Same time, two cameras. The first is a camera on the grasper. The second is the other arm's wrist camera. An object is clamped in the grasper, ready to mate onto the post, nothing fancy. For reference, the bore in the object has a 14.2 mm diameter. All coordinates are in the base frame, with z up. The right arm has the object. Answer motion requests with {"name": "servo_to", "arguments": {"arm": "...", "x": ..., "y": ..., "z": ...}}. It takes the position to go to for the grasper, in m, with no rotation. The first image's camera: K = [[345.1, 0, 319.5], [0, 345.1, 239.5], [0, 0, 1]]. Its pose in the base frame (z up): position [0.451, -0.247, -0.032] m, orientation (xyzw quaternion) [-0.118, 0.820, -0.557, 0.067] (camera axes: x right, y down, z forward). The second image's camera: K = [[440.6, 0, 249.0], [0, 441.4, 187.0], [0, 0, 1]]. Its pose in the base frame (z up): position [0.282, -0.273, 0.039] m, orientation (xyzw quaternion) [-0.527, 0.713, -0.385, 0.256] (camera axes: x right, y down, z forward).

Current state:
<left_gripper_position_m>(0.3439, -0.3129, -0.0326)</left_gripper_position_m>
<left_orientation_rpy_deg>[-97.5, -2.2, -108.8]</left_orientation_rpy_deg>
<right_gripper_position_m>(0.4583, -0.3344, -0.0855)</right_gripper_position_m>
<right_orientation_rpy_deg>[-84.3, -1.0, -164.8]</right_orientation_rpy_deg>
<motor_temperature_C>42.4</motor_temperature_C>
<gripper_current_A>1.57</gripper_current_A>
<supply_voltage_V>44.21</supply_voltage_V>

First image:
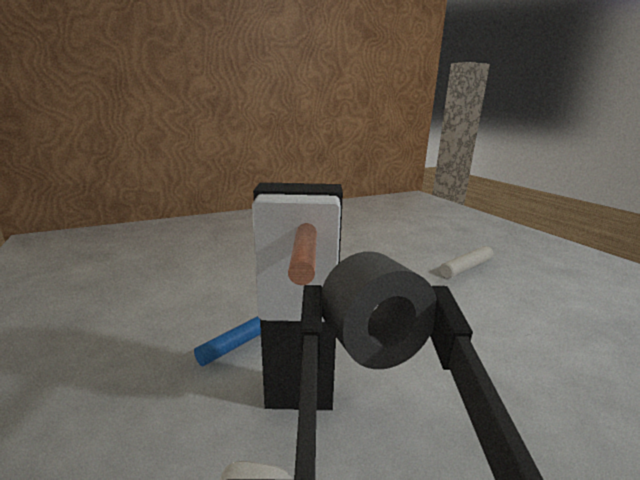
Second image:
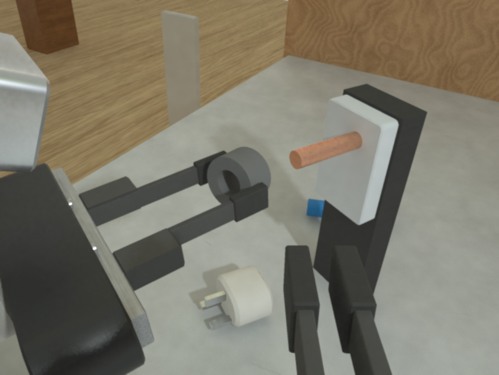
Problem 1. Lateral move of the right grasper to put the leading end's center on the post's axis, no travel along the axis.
{"name": "servo_to", "arguments": {"arm": "right", "x": 0.4788, "y": -0.3289, "z": -0.1045}}
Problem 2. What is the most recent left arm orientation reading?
[-97.5, -2.2, -108.8]
